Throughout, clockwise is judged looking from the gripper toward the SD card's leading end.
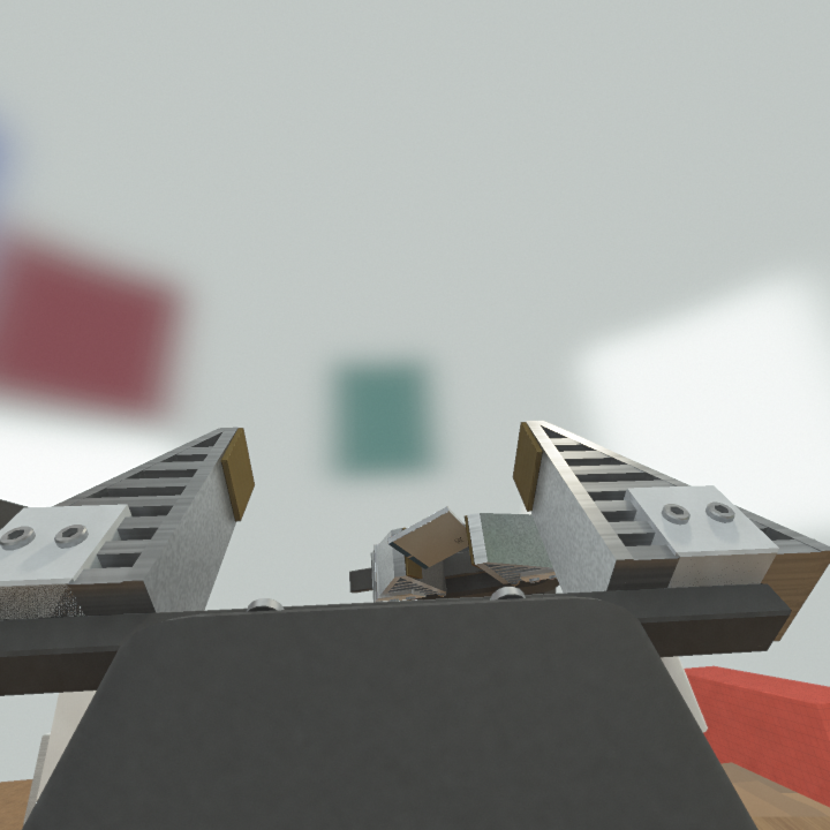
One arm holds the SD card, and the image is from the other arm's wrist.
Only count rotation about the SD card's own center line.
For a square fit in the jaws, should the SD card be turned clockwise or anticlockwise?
Anticlockwise
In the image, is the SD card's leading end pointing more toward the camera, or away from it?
Toward
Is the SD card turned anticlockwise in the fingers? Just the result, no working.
No
